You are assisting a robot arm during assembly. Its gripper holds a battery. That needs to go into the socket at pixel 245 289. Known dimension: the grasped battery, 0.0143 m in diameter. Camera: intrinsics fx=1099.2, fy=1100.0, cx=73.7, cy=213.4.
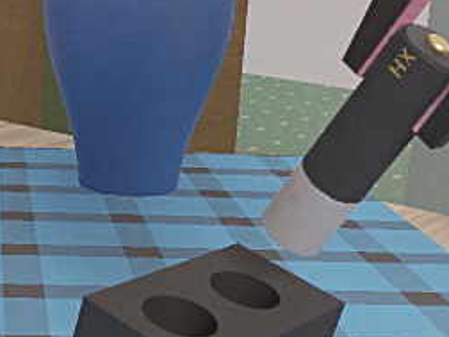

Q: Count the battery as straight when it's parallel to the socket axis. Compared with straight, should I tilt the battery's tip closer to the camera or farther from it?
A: Closer to the camera.
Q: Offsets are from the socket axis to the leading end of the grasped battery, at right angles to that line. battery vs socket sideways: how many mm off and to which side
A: 4.9 mm, right
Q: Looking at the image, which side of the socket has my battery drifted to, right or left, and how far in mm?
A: Right, 4.9 mm
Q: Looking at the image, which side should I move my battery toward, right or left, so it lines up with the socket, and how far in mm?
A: Left, 4.9 mm
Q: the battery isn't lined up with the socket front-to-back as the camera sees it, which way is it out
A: back, away from the camera
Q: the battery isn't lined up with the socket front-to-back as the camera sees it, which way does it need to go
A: forward, toward the camera
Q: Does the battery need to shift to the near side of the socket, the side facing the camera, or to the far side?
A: near
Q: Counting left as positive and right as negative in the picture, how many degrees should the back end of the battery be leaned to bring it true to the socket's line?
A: 16°
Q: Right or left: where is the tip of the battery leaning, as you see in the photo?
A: left
